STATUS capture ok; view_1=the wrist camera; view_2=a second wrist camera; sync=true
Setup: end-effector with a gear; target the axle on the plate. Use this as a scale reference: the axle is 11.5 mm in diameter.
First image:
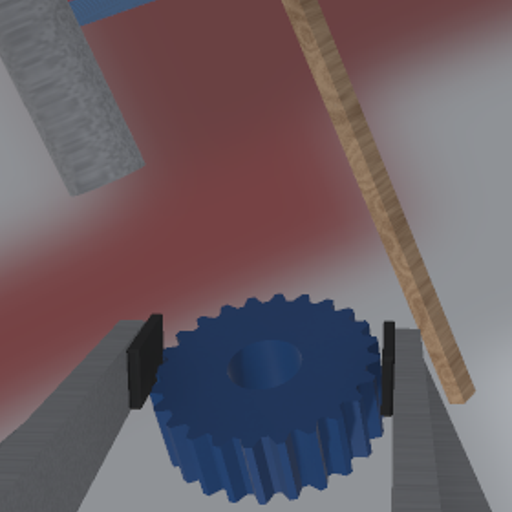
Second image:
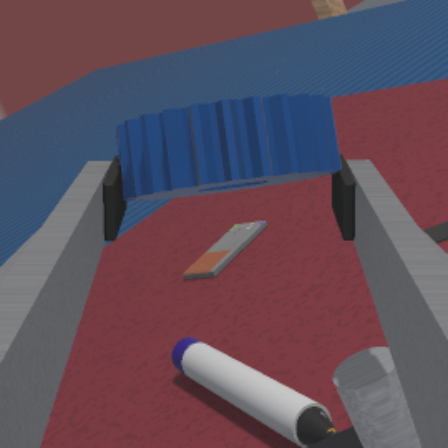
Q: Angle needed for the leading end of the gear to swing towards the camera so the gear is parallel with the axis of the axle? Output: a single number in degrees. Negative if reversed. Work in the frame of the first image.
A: -24
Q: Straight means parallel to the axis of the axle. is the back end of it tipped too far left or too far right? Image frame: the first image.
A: left
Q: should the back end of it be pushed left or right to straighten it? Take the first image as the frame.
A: right
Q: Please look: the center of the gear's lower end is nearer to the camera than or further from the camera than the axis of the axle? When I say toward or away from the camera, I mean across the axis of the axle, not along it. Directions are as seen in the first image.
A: further
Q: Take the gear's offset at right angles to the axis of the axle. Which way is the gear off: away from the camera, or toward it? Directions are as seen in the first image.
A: away
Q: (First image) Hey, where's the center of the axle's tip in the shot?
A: (108, 180)
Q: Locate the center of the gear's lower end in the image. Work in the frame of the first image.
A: (264, 364)
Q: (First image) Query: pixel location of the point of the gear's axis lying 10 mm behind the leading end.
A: (275, 409)
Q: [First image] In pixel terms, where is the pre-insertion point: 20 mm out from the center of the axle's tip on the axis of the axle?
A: (168, 302)
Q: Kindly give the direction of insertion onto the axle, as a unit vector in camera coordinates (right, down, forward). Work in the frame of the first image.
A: [-0.36, -0.89, -0.29]
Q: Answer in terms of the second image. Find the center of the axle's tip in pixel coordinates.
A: (364, 367)
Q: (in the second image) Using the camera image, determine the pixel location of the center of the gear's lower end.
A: (233, 186)
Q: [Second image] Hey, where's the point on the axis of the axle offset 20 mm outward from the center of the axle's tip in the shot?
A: (317, 262)
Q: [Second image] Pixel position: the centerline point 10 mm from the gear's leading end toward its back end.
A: (225, 127)
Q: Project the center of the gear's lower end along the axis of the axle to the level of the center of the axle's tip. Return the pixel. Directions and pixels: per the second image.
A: (317, 370)
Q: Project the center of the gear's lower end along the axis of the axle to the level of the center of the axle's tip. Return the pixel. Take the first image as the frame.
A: (166, 153)
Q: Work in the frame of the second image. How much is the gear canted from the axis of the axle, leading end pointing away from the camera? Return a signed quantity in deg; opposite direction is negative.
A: -19
